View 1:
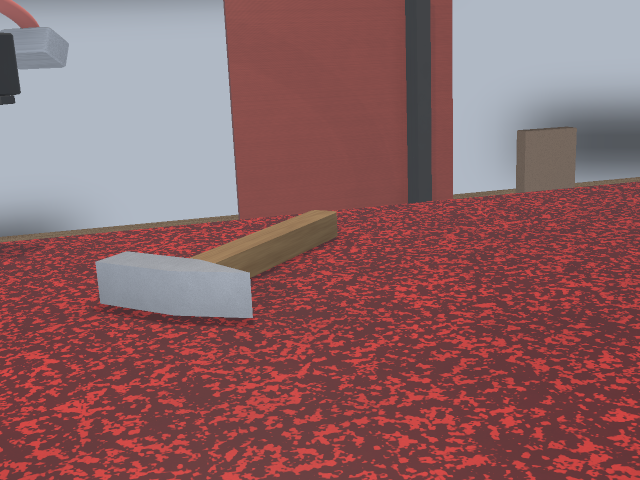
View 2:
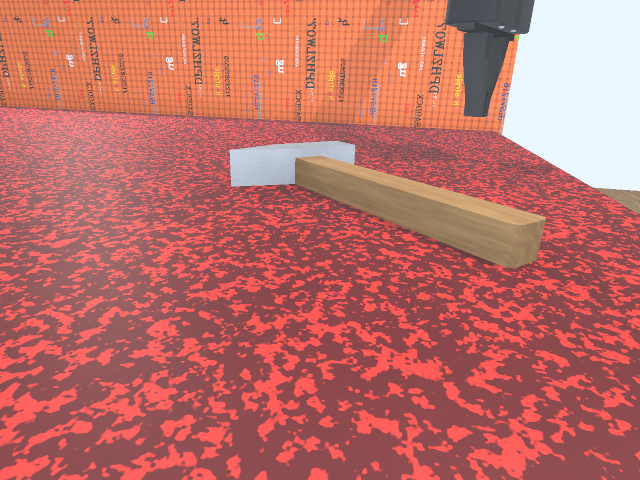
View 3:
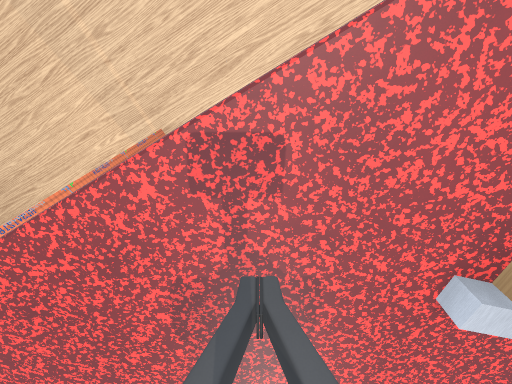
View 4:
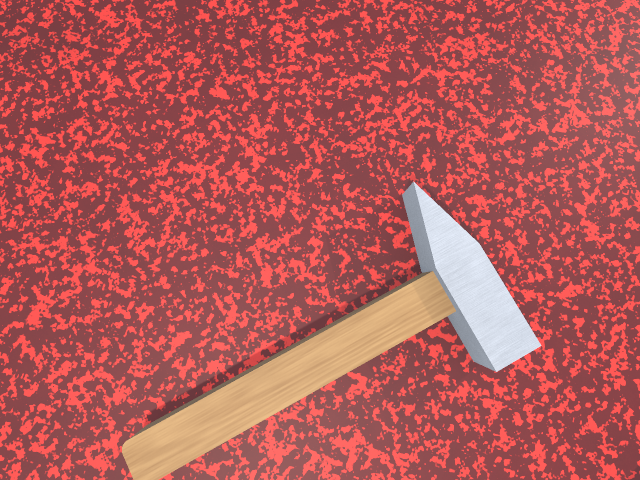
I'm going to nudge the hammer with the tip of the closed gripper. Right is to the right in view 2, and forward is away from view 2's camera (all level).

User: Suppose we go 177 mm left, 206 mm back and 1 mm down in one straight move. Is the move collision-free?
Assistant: Yes.
